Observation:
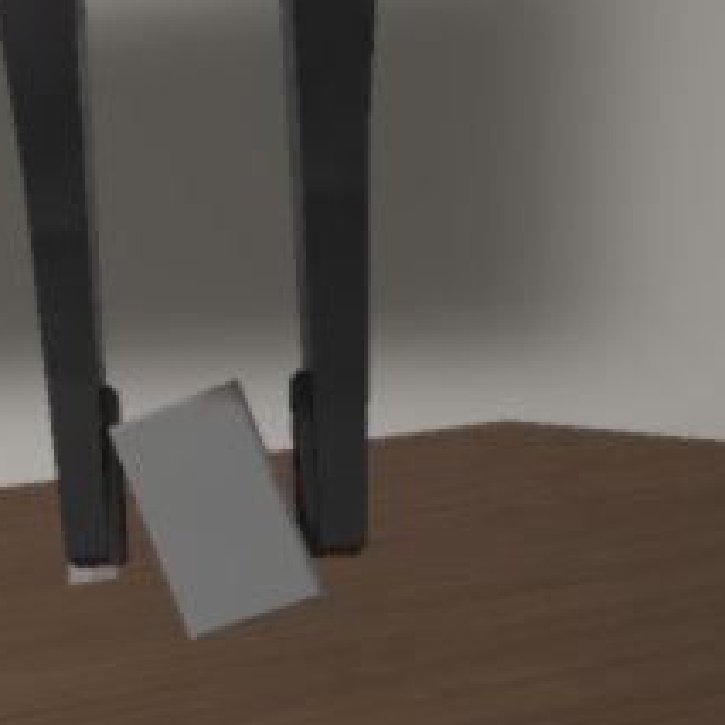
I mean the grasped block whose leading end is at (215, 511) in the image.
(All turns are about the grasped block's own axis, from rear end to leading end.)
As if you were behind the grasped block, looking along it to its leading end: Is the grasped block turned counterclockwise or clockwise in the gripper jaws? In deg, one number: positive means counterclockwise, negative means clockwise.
-18
